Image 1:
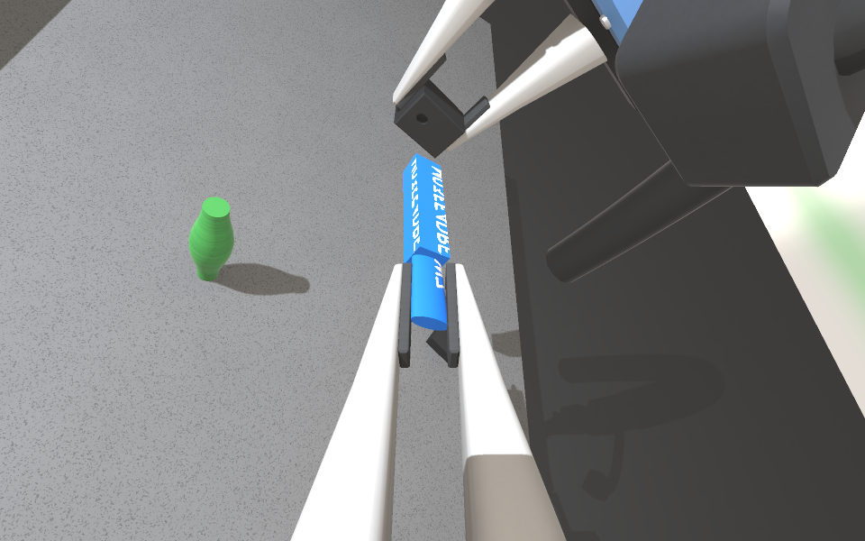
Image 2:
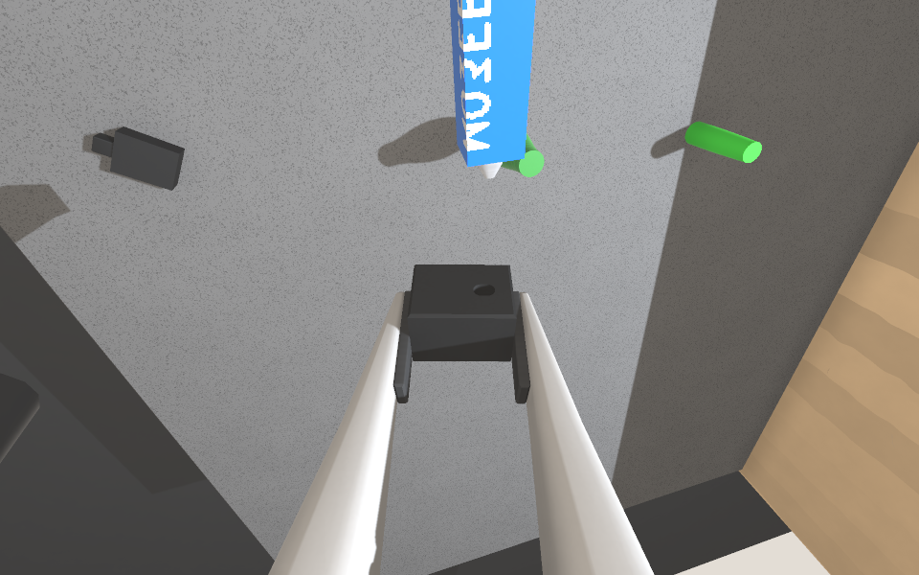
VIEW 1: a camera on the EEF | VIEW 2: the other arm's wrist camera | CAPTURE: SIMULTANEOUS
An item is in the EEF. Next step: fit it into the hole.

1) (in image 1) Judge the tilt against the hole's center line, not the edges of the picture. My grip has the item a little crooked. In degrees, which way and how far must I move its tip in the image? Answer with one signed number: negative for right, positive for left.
-3°
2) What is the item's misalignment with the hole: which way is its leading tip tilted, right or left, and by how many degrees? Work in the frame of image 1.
Left, 3 degrees
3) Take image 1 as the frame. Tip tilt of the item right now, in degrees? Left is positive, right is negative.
+3°
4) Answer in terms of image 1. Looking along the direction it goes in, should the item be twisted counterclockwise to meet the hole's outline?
No.
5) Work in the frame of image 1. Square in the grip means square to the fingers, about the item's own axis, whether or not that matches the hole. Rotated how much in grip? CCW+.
-32°
